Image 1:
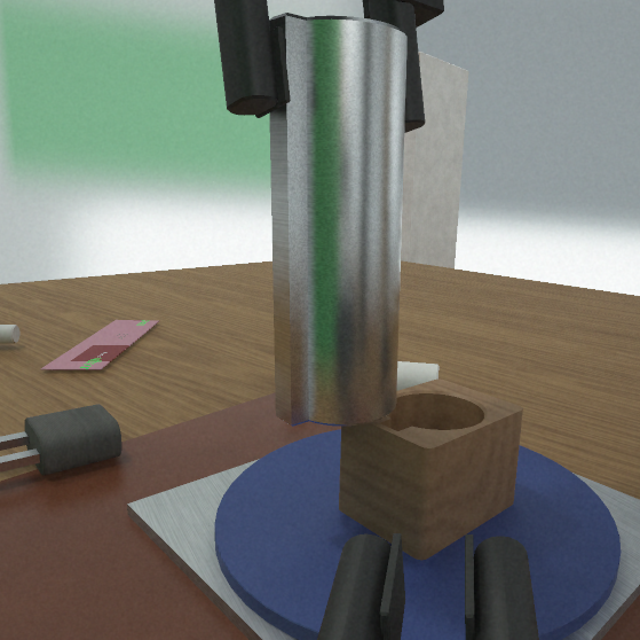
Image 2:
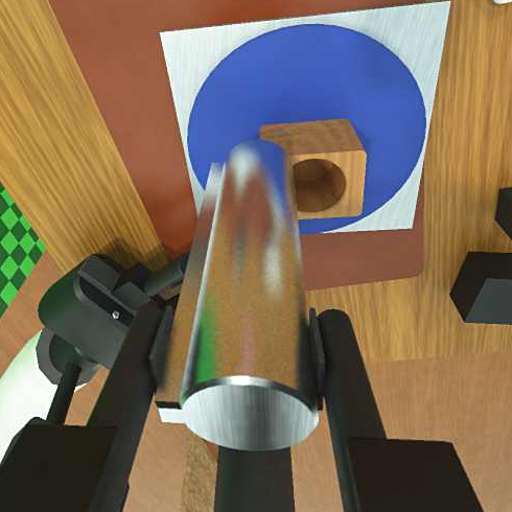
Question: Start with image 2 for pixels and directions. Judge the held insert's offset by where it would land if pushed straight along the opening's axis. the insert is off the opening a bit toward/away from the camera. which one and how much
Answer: toward, 19.3 mm
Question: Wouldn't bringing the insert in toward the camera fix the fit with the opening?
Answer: No
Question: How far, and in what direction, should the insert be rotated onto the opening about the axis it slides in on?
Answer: 3 degrees counterclockwise
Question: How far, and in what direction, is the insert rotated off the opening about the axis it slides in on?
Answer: 3 degrees clockwise
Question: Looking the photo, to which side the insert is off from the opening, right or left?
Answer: Left
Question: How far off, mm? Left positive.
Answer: 28.6 mm
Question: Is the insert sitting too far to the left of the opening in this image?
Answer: Yes
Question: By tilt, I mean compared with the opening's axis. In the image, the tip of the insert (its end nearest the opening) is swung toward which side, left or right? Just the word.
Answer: right
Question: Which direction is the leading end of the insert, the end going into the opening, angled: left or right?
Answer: right
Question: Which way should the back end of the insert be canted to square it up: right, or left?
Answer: It should be canted right.
